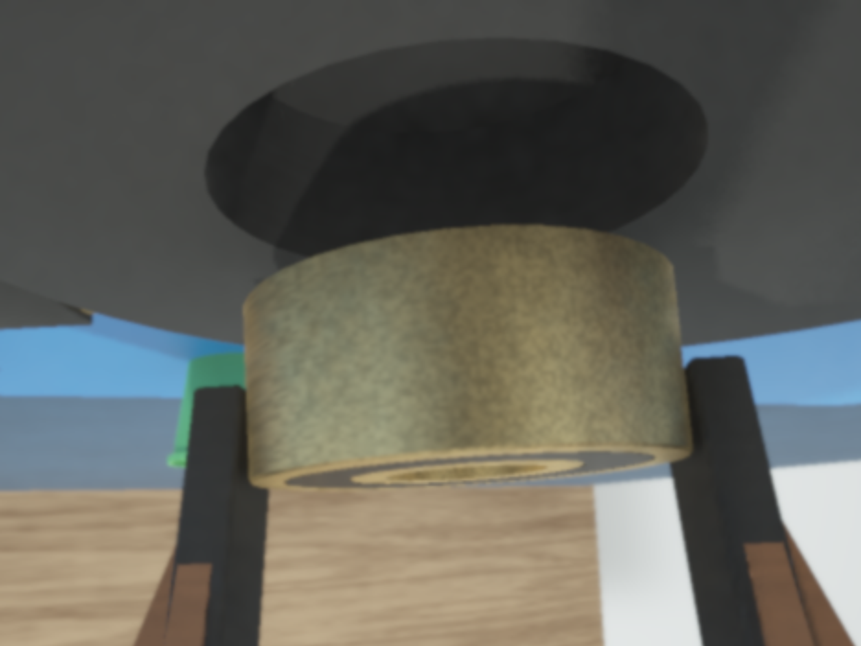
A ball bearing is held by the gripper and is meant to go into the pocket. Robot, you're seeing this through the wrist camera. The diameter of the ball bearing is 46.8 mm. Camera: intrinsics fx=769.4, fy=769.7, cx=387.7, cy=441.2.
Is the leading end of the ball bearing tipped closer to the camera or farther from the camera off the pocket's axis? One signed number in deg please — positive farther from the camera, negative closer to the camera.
0
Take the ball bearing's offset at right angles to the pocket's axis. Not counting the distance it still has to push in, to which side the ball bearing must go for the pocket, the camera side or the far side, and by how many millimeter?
To the camera side, 11.5 mm.
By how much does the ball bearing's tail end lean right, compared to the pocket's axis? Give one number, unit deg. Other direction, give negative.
1
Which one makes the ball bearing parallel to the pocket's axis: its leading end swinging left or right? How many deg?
1° right
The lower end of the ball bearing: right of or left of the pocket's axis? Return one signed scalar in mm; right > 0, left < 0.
-0.3
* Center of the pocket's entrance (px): (450, 189)
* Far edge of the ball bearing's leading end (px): (456, 355)
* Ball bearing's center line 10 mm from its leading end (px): (460, 396)
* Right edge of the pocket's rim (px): (697, 168)
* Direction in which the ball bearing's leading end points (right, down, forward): [-0.06, -0.99, 0.12]
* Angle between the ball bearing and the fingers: 19°
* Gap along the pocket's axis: 8.9 mm
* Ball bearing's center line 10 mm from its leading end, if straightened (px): (458, 396)
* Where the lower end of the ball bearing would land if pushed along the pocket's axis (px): (449, 232)
